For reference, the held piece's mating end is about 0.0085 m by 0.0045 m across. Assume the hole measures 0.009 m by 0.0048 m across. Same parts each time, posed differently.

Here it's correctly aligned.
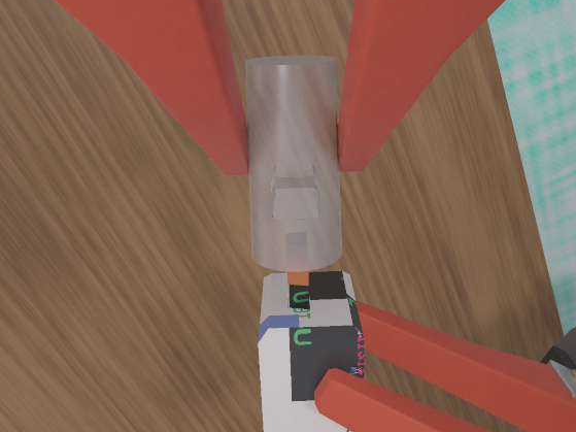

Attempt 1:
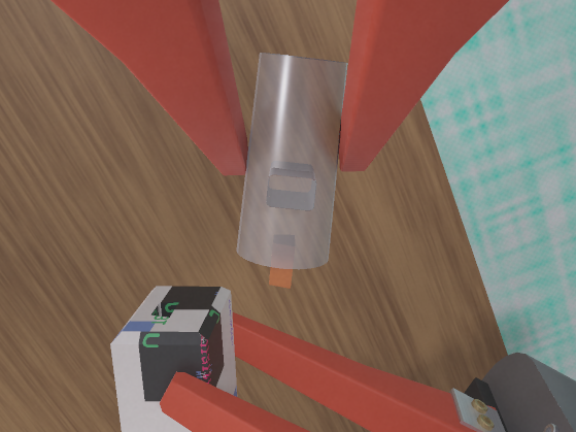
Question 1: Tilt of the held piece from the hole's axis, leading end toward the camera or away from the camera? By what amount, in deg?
toward, 1°
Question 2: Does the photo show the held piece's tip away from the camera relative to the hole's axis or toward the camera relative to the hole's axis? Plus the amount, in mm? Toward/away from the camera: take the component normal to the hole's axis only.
toward, 18.2 mm
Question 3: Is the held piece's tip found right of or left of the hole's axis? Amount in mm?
right, 25.6 mm
